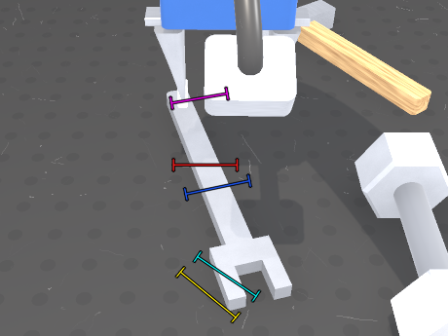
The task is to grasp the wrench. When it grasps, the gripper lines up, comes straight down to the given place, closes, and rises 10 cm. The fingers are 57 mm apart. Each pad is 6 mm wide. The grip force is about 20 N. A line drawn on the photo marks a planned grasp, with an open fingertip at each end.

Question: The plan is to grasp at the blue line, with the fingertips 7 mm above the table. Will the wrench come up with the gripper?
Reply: Yes
